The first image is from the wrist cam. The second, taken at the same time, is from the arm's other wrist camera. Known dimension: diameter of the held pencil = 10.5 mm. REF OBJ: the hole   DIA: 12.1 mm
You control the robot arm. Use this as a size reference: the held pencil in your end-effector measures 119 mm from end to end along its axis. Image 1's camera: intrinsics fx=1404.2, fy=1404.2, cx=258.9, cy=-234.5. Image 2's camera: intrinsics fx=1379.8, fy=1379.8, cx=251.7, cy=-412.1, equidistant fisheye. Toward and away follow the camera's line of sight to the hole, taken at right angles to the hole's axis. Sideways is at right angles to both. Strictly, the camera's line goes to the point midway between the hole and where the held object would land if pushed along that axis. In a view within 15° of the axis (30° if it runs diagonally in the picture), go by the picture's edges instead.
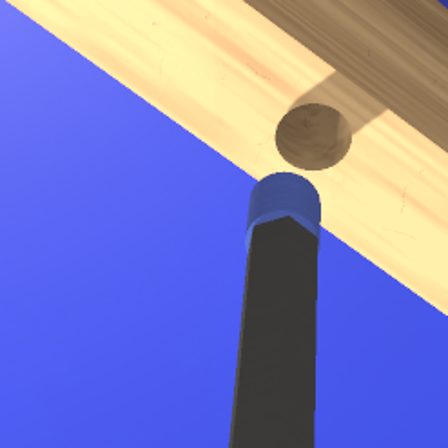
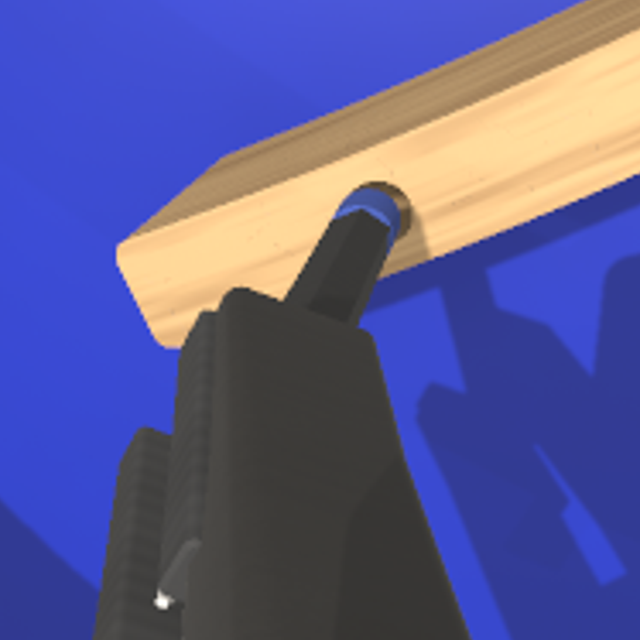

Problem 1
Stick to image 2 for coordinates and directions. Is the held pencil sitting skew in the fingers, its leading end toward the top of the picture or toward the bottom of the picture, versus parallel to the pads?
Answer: down

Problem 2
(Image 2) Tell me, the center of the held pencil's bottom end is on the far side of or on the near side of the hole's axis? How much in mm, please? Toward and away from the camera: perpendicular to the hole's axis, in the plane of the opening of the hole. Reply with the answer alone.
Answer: 4.7 mm to the near side

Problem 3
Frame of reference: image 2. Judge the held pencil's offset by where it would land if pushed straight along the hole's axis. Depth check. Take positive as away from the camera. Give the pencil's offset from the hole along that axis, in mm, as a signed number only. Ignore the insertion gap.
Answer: -4.7

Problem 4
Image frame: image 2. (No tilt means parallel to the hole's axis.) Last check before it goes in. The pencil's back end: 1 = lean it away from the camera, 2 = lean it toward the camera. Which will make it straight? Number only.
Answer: 1

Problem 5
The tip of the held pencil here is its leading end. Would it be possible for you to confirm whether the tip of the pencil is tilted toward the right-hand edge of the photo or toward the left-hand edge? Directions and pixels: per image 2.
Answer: It is tilted toward the left-hand edge.

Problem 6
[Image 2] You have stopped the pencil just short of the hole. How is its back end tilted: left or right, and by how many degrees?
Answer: Right, 2°
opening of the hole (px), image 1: [313, 137]
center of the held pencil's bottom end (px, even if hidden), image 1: [285, 199]
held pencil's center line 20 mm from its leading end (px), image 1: [280, 283]
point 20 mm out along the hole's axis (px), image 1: [318, 214]
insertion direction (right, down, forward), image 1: [0.00, -0.30, 0.95]
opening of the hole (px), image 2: [378, 213]
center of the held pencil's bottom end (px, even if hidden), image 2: [369, 217]
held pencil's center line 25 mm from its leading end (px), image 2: [345, 265]
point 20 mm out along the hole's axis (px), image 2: [354, 250]
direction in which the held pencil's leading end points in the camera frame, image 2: [0.22, 0.16, 0.96]
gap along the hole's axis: 15.8 mm
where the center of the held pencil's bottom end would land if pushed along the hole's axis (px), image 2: [387, 189]
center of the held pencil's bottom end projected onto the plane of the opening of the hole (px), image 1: [283, 140]

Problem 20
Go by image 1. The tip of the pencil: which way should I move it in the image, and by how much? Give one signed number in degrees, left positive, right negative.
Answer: 3°

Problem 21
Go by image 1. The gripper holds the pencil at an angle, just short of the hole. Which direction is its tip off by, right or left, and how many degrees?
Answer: Right, 3 degrees
